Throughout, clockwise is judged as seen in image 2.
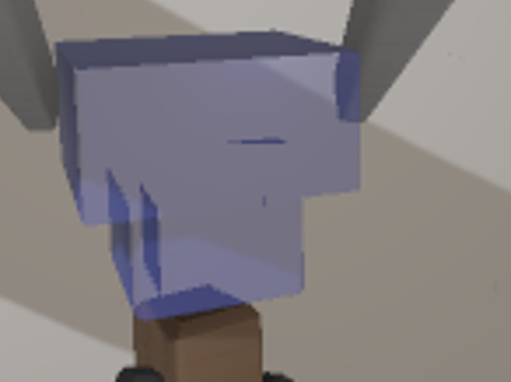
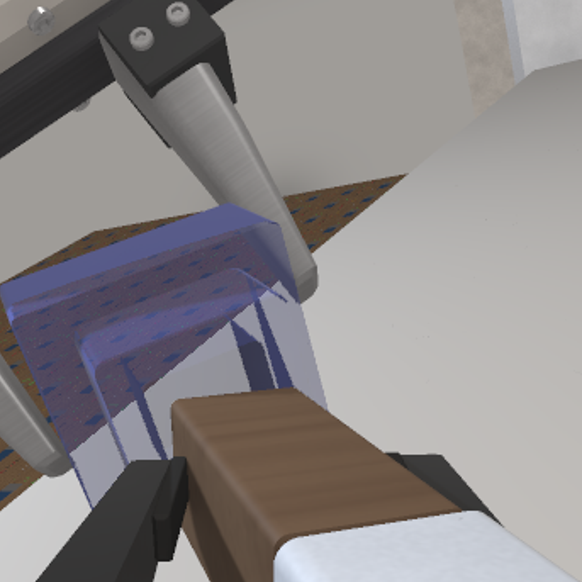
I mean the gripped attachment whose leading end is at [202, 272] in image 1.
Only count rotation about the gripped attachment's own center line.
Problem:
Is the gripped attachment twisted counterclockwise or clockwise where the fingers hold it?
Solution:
clockwise
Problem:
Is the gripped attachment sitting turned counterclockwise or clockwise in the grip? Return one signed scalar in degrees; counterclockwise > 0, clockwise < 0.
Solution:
-15
